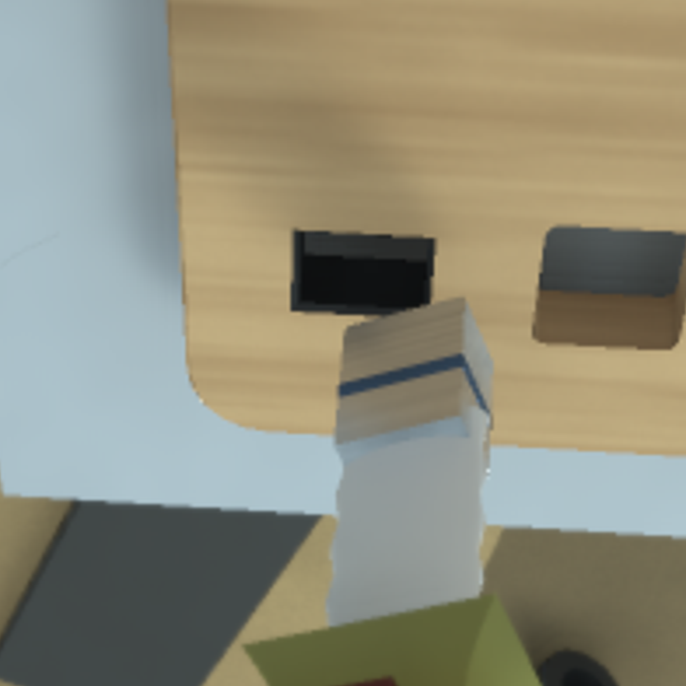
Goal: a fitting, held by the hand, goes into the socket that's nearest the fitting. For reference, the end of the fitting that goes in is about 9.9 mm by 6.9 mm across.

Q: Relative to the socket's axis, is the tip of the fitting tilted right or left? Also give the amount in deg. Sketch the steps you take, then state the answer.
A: Tip at (419, 341)
30 mm back along its center line: (400, 638)
If it were straight, that would be at (400, 638)
The difference has a component of 0.0 px left
At about 14.23 px/mm, that's 0.0 / 14.23 = 0.0 mm
Its rear end leans asin(0.0 / 30) = 0° that way
Answer: 0°
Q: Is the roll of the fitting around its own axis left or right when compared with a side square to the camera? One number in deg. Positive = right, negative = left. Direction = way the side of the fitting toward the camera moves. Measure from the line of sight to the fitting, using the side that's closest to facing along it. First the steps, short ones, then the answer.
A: Across its tip, its midline runs from (363, 355) to (476, 326)
Square to the camera, that would run from (359, 338) to (479, 344)
So it's rolled about 22° left
Answer: -22
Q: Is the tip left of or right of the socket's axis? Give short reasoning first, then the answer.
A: Tip at (419, 341), socket at (362, 275)
Gap along the axis ≈ 7.2 mm
Pushed straight in, it lands at (423, 279)
Its miss has a component of 61.3 px right
Scale that way ≈ 12.41 px/mm
Offset = 61.3 / 12.41 = 4.9 mm
Answer: Right
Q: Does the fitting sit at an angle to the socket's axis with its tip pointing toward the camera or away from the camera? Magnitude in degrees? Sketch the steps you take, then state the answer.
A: If it were straight, the fitting would be seen about 43° from end-on
It's seen about 43° from end-on
Its rear end leans 43 - 43 = 0°
Answer: 0°
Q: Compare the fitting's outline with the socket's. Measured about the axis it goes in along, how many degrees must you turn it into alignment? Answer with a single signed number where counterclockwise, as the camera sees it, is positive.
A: -23 degrees
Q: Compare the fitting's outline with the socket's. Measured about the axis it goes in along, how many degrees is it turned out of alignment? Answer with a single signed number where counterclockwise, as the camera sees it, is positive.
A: +23 degrees
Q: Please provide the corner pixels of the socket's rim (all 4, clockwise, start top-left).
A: (298, 235), (429, 242), (423, 314), (297, 307)
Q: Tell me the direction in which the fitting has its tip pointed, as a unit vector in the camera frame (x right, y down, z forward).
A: [0.08, -0.84, 0.54]
